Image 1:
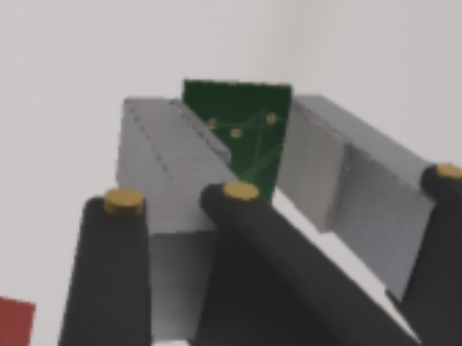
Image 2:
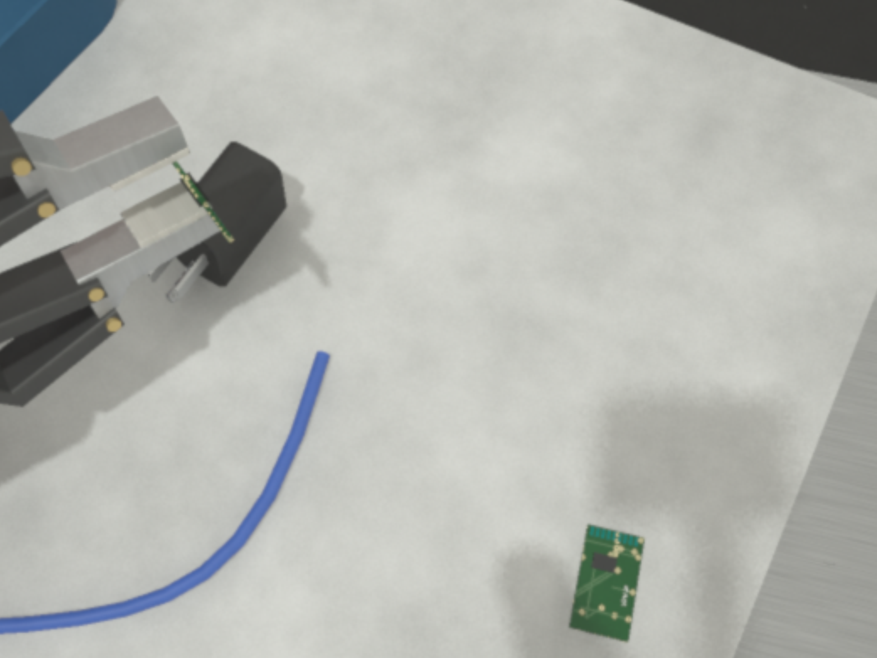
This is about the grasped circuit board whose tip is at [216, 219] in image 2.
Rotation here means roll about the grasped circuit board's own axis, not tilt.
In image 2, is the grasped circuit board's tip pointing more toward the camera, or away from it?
toward
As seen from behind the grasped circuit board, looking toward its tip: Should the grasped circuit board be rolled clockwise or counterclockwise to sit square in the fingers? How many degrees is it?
counterclockwise, 12 degrees
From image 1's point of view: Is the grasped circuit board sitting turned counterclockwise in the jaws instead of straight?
no
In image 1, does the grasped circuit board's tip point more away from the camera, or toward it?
away
